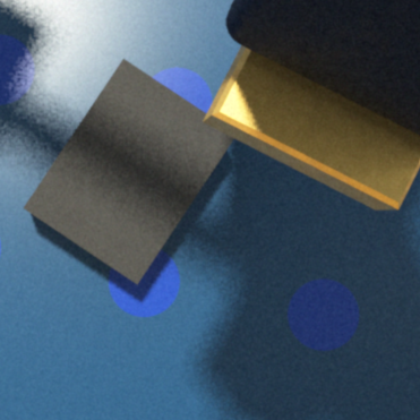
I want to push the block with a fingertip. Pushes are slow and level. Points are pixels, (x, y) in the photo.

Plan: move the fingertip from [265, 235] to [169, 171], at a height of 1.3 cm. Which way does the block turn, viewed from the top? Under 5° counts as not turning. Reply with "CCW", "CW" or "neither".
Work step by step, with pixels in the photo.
In the photo, it goes mostly left.
The center of mass is at [128, 173].
The push's line passes above the center of mass.
Pushing left, above the center of mass, turns it counterclockwise.
Answer: CCW
